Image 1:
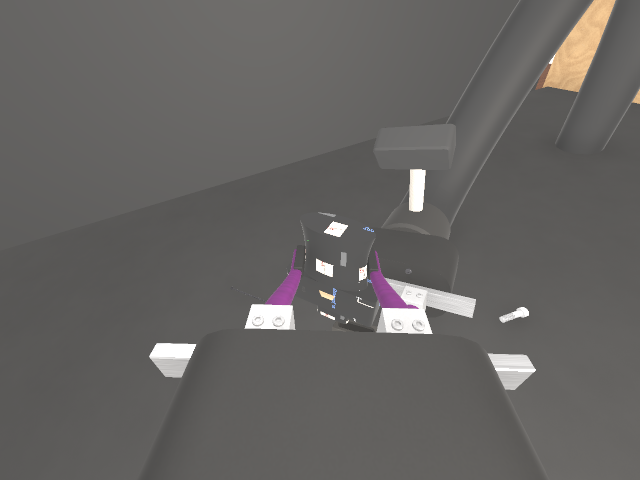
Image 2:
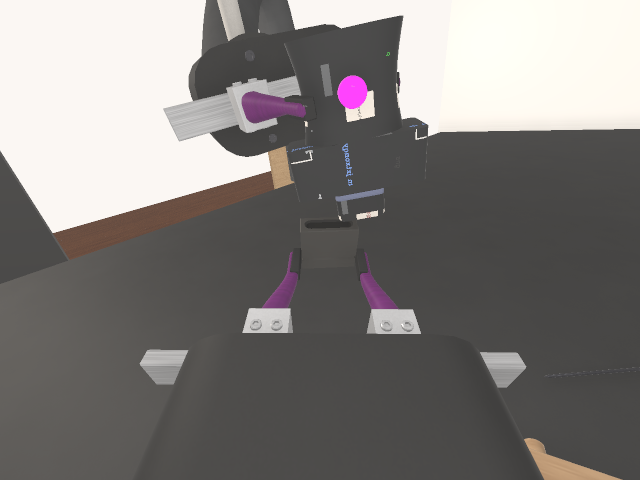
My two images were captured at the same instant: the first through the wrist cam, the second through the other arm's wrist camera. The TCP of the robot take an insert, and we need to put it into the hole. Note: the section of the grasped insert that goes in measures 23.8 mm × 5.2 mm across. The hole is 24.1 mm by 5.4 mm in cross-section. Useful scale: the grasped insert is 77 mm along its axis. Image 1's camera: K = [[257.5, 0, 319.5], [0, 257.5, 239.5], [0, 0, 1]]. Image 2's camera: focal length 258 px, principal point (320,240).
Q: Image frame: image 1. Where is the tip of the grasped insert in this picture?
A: (332,315)
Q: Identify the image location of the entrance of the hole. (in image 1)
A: (355,327)
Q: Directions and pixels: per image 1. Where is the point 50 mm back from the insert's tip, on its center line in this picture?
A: (334,263)
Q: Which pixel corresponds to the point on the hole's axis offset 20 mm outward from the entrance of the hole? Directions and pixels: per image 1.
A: (354,304)
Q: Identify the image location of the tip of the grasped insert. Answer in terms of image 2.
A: (361,216)
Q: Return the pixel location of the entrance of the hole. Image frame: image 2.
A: (328,223)
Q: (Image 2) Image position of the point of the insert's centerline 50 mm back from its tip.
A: (351,112)
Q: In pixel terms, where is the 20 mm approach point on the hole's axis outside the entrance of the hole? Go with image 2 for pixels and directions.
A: (330,190)
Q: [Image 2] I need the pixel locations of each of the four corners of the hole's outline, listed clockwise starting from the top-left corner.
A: (306,221), (350,219), (351,226), (306,227)
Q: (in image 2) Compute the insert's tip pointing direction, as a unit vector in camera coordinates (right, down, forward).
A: [0.18, 0.80, 0.58]
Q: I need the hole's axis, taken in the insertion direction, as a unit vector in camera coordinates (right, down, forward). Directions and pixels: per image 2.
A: [-0.01, 0.74, 0.67]
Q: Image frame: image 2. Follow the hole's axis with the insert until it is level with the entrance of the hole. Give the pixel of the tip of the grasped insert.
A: (360,222)
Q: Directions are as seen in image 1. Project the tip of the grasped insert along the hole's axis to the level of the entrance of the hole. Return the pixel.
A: (333,320)
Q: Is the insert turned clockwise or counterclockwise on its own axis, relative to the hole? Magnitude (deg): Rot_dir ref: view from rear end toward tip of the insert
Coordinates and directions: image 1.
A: clockwise, 1°
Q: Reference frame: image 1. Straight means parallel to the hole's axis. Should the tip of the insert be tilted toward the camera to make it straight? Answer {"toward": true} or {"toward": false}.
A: {"toward": true}
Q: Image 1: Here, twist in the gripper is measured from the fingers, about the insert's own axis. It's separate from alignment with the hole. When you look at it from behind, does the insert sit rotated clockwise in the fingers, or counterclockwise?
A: clockwise
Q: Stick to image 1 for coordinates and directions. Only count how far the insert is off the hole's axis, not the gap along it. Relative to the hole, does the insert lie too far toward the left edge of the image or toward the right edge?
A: It lies too far toward the left edge.
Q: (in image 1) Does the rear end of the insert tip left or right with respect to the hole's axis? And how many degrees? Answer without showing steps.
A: right, 6°
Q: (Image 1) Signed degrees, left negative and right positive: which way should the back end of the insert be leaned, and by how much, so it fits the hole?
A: -6°
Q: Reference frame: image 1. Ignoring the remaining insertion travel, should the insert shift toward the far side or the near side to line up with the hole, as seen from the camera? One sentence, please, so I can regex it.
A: It should shift toward the near side.
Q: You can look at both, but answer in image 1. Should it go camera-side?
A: Yes.
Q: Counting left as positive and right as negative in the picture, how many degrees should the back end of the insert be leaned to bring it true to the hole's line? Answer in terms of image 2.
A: -12°
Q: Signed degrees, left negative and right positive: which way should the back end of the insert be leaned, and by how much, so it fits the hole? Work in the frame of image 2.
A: +12°
